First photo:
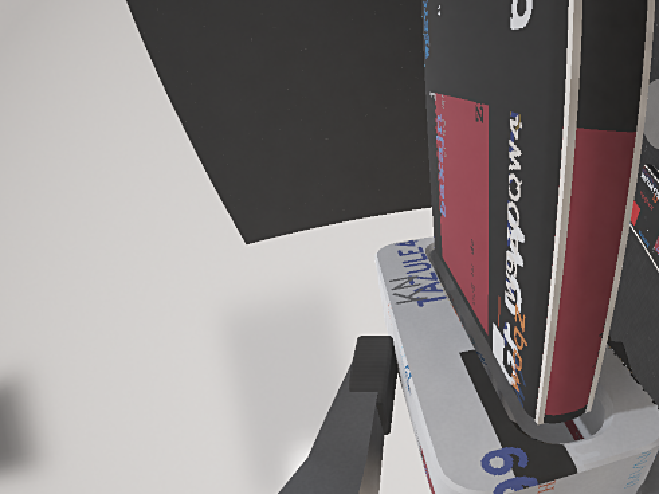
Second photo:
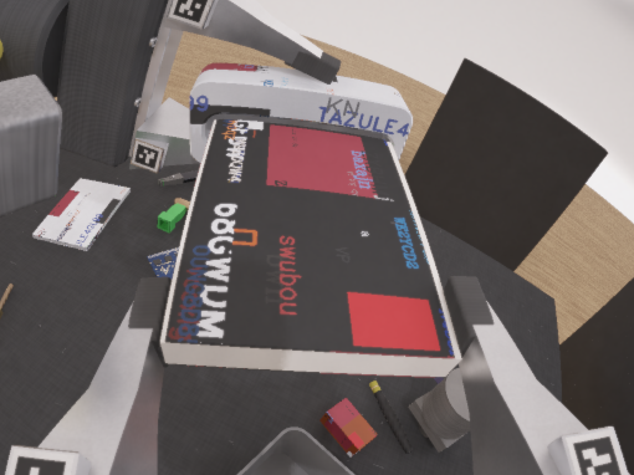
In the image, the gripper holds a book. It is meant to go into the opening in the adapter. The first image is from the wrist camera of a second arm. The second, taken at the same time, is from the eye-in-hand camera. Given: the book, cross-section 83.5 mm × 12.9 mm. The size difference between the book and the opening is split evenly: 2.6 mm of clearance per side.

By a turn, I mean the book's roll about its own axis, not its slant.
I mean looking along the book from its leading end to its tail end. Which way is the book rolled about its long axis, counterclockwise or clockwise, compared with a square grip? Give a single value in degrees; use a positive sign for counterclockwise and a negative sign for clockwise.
+7.5
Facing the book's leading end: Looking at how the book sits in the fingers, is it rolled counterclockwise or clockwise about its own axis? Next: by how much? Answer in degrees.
7.5° counterclockwise
